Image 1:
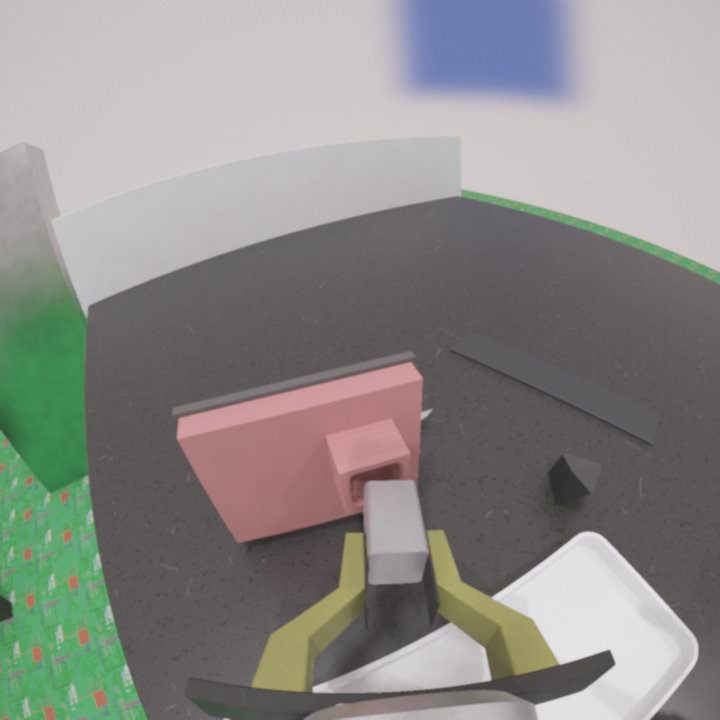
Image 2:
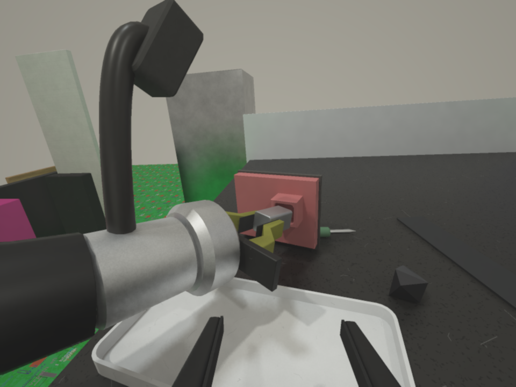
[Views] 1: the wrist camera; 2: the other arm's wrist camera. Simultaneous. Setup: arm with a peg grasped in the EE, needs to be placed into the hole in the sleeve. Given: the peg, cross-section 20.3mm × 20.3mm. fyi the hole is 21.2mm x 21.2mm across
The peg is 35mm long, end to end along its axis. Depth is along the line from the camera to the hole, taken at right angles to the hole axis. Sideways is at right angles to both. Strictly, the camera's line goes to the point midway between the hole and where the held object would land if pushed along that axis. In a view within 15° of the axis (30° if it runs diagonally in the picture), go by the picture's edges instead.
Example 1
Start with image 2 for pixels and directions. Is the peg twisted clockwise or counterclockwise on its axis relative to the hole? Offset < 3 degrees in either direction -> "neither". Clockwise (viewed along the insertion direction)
Clockwise
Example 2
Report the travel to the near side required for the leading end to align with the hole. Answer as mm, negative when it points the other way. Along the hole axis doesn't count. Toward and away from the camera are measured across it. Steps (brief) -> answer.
Image 2: leading end at [283, 216], hole at [283, 213]
Image 1: leading end at [389, 497], hole at [376, 485]
Let g be the gap along the axis, d the offset away from image 2's camera, and s the offset to the right in image 2
s ≈ 2.0 mm
In image 2 it looks 2.7 mm out along the axis: 0.54 g + 0.84 d - 0.01 s = 2.7
In image 1 it looks 6.6 mm out along the axis: 0.82 g + 0.37 d + 0.43 s = 6.6
Solving: g = 7.8 mm, d = -1.8 mm
Final answer: -1.8
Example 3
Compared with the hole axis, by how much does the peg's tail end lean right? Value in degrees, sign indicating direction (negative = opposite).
-18
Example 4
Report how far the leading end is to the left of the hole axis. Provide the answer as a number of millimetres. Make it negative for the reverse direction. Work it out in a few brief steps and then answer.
Leading end at [283, 216], hole at [283, 213]
Gap along the axis ≈ 7.8 mm
Pushed straight in, it lands at [286, 213]
Its miss has a component of 1.9 px right
Scale that way ≈ 0.94 px/mm
Offset = 1.9 / 0.94 = 2.0 mm
Final answer: -2.0
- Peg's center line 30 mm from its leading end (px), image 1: [395, 556]
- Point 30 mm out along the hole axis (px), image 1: [402, 545]
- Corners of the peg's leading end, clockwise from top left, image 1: [366, 481], [414, 480], [410, 513], [365, 514]
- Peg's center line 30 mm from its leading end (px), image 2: [264, 222]
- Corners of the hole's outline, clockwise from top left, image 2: [274, 203], [293, 205], [293, 224], [275, 221]
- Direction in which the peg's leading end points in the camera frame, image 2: [0.67, -0.11, 0.74]
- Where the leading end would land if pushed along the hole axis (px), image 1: [382, 483]
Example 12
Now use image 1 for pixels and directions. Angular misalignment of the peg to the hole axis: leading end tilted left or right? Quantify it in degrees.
Right, 12 degrees
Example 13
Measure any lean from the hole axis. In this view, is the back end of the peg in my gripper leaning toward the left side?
Yes
